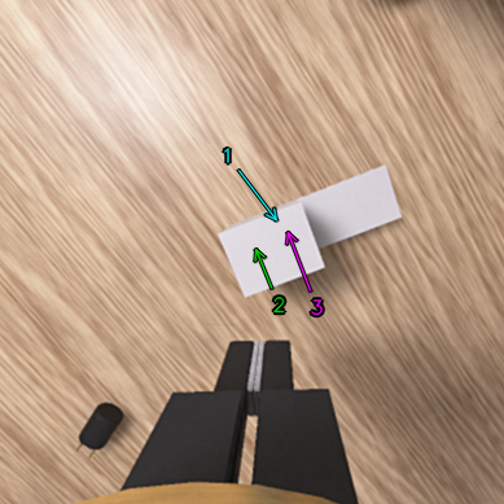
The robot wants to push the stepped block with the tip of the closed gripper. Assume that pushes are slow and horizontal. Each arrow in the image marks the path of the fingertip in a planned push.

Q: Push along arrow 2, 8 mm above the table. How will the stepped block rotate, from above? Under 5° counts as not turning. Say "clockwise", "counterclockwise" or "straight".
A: clockwise
